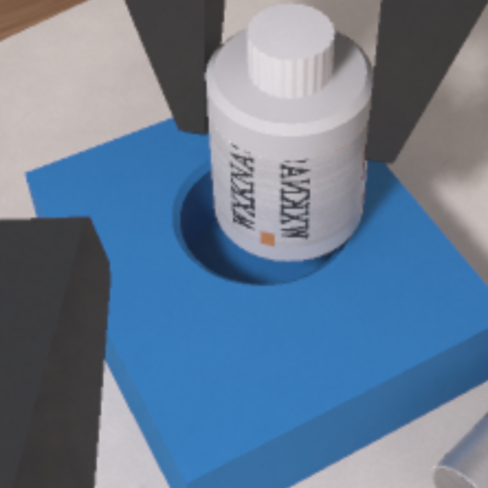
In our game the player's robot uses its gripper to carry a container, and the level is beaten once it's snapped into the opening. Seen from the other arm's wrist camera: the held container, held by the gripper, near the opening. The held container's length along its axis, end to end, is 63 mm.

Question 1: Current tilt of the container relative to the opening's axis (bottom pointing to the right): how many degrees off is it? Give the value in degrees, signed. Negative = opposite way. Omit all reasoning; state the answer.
0

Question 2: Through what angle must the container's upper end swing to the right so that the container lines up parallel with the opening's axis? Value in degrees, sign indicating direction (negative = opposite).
0

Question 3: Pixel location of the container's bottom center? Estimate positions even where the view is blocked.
(289, 206)

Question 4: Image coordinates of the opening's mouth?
(263, 211)

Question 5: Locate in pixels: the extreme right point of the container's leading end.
(355, 205)

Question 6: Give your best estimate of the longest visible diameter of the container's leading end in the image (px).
132 px

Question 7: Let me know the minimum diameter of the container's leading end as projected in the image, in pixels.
101 px

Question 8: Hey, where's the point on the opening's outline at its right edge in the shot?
(347, 209)

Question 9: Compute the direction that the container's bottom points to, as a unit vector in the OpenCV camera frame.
[-0.03, 0.68, 0.73]

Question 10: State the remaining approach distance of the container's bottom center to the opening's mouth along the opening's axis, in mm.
2.1 mm

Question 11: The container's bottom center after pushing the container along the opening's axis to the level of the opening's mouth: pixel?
(289, 211)
